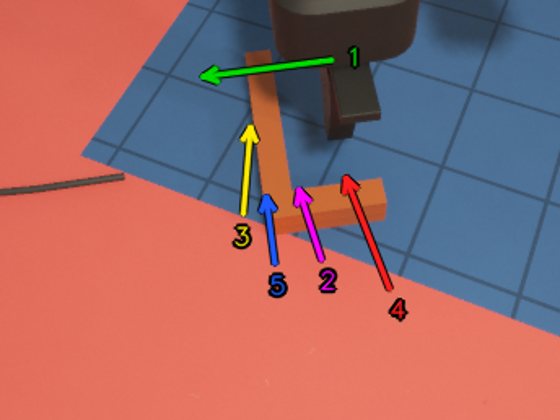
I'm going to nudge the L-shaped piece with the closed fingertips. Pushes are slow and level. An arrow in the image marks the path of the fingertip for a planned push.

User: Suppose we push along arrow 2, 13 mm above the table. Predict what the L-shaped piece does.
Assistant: It slides along with almost no turn.

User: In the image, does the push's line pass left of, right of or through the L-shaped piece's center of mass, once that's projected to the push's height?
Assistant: Through it

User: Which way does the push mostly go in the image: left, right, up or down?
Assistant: up
